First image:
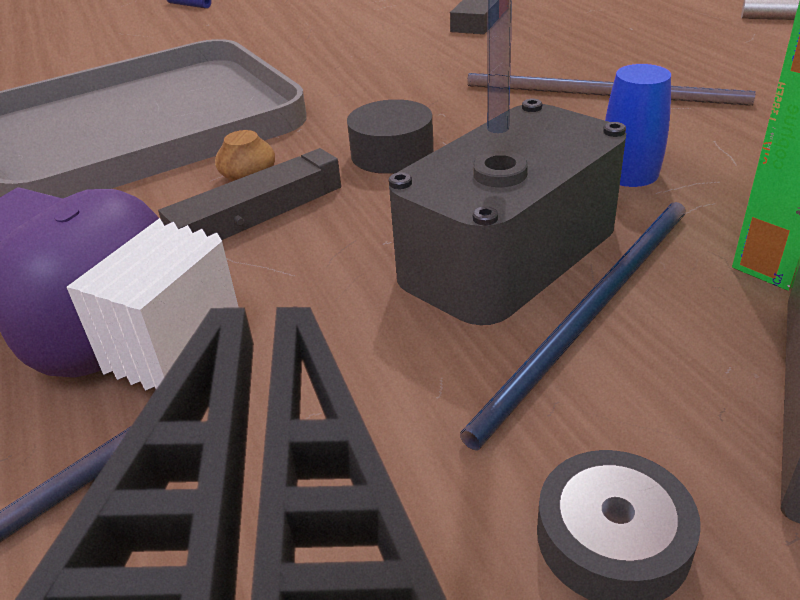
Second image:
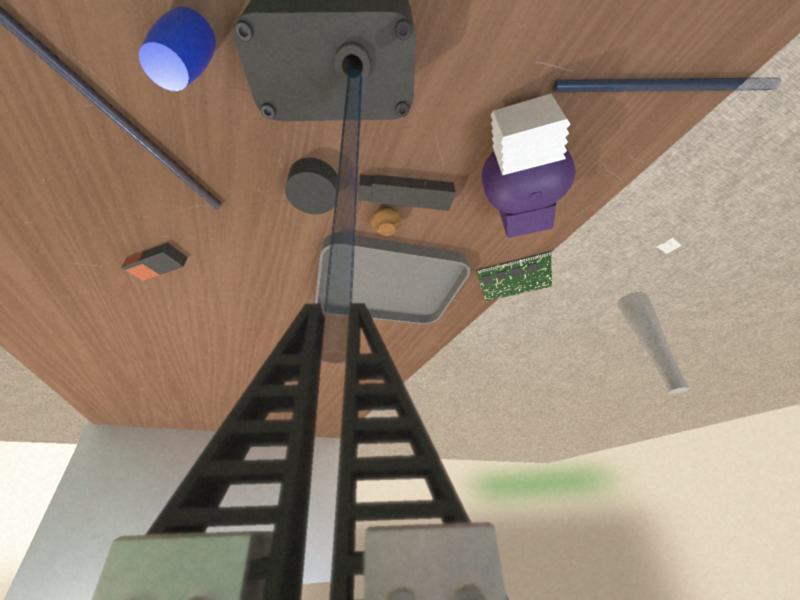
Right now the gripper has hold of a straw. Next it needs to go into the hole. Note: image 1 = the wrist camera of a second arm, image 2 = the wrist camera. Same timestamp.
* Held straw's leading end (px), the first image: (498, 128)
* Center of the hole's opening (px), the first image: (500, 162)
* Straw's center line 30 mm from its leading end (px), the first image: (499, 19)
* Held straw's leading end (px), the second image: (355, 77)
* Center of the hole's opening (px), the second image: (352, 66)
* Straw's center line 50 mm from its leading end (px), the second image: (349, 146)
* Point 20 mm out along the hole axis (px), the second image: (350, 88)
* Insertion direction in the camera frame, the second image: [-0.03, -0.82, 0.57]
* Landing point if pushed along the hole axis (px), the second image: (356, 66)
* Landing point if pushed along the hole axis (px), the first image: (497, 164)

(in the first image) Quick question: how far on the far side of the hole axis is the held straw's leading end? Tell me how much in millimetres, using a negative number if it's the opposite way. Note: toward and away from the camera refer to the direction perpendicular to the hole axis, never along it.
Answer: -1.3

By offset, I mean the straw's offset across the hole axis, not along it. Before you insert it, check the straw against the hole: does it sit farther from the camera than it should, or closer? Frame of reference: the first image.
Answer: Closer

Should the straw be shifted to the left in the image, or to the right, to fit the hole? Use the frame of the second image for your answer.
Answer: It should be shifted to the left.

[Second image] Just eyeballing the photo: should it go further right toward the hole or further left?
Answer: It should go further left.

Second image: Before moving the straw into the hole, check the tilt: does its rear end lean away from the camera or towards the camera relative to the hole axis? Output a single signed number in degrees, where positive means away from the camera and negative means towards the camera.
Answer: 0
